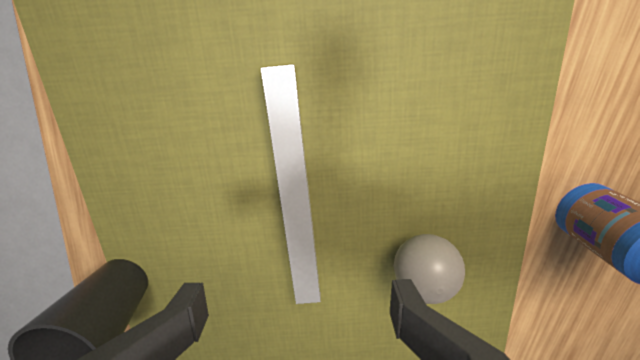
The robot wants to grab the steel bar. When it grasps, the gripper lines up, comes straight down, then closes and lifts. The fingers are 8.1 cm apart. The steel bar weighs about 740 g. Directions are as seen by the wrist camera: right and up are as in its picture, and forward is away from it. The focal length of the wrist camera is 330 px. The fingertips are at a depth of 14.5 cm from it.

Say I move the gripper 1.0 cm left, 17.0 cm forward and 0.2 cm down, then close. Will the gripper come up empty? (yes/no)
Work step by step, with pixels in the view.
Open fingertips: (256, 236) and (341, 235)
Their height above the table: 1.9 cm
Way in: clear.
Between the pads: nothing. They close 0.4 cm short of it.
Answer: yes
